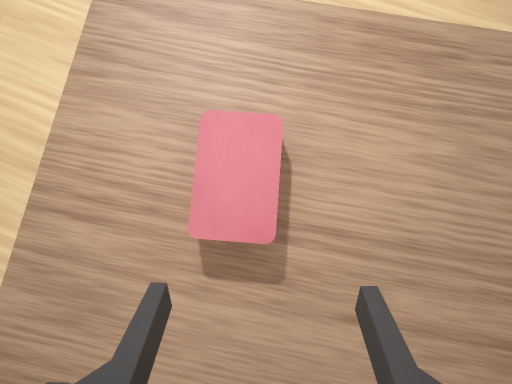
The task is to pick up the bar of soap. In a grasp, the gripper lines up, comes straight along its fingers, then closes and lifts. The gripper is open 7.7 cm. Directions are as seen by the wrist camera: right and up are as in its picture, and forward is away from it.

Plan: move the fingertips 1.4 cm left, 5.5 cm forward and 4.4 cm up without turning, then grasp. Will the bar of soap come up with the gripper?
Yes
